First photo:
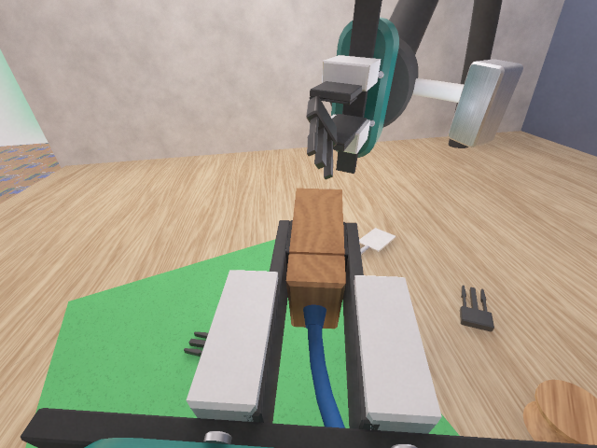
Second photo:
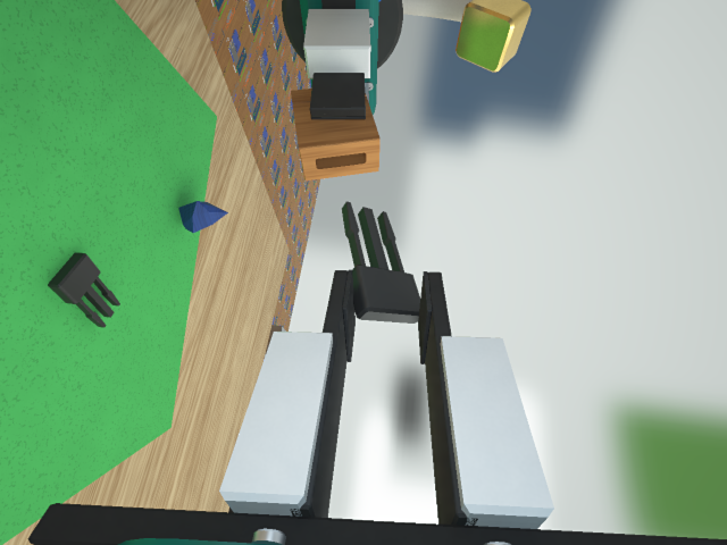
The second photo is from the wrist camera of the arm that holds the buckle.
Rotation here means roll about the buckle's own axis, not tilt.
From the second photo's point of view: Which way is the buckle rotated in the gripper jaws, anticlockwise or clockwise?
Clockwise
